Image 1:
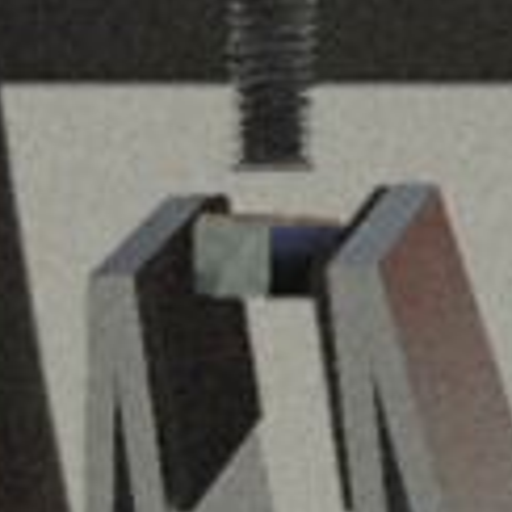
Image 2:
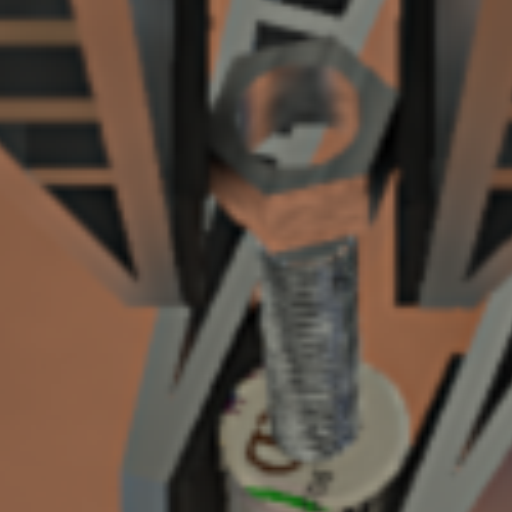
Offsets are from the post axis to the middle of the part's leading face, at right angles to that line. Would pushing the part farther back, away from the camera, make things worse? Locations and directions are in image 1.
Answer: No
